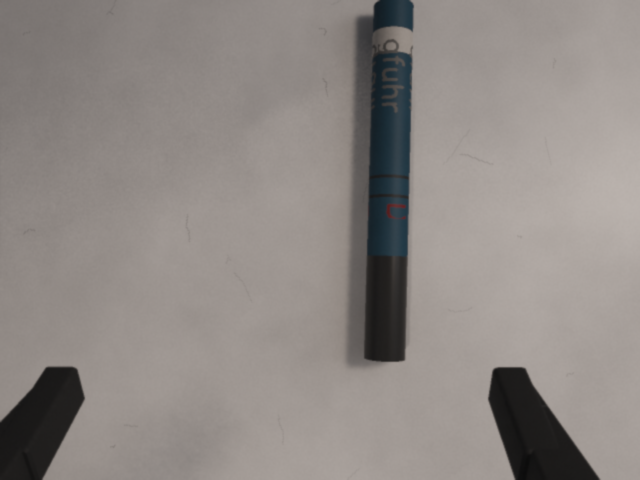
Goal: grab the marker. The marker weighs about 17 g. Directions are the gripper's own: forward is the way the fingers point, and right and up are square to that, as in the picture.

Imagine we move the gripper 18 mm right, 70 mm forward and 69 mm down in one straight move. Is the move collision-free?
Yes

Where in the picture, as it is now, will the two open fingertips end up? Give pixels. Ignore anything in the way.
[240, 400] and [471, 400]

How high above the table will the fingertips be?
23 mm

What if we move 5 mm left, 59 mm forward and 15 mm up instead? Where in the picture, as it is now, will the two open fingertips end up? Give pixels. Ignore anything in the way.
[131, 202] and [427, 200]

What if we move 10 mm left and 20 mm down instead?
[56, 451] and [433, 453]

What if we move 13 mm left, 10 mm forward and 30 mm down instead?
[71, 449] and [412, 451]

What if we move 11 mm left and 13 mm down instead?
[43, 427] and [430, 429]

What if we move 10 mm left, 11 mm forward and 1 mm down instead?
[58, 351] and [432, 351]

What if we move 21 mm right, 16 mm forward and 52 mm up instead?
[170, 114] and [618, 110]
